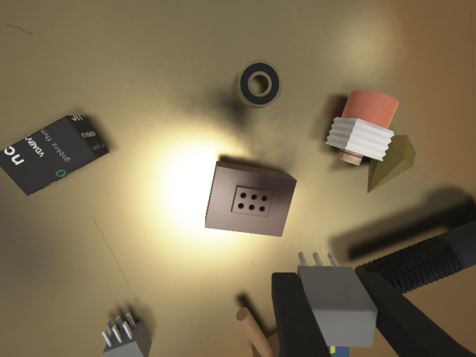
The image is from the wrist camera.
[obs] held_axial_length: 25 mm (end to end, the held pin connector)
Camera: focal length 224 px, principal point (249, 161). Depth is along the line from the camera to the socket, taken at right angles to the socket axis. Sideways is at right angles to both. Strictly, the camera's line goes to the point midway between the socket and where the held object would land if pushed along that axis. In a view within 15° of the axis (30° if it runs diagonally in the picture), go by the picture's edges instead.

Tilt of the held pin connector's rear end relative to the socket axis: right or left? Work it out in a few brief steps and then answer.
Tip at (314, 261)
20 mm back along its center line: (334, 311)
If it were straight, that would be at (348, 309)
The difference has a component of 13.1 px left
At about 3.78 px/mm, that's 13.1 / 3.78 = 3.5 mm
Its rear end leans asin(3.5 / 20) = 10° that way, so its tip points right
Final answer: left
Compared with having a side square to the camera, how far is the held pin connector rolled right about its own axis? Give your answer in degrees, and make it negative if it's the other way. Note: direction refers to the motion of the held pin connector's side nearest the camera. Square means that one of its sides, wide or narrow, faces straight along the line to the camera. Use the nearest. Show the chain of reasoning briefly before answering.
Across its tip, its midline runs from (298, 260) to (331, 261)
Square to the camera, that would run from (299, 266) to (330, 255)
So it's rolled about 22° right
Final answer: 22
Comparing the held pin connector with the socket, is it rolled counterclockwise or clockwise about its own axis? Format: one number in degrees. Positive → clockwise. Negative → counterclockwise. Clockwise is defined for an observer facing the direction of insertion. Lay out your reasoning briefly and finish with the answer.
Across its tip, its midline runs from (298, 260) to (331, 261)
Matched to the socket, that would run from (298, 257) to (330, 264)
So it's rolled about 13° counterclockwise
Final answer: -13
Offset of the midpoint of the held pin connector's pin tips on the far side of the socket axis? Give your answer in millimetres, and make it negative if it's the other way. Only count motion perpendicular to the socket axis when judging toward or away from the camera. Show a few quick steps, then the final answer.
Tip at (314, 261), socket at (252, 202)
Gap along the axis ≈ 30.3 mm
Pushed straight in, it lands at (286, 220)
Its miss has a component of 32.9 px away from the camera
Scale that way ≈ 1.91 px/mm
Offset = 32.9 / 1.91 = 17.2 mm
Final answer: 17.2
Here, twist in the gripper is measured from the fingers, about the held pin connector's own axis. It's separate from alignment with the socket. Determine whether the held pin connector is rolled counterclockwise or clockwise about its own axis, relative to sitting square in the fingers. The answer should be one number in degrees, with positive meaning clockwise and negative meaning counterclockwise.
0
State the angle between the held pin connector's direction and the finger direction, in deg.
13 degrees
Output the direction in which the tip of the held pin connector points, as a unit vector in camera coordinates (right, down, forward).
[0.03, -0.23, 0.97]
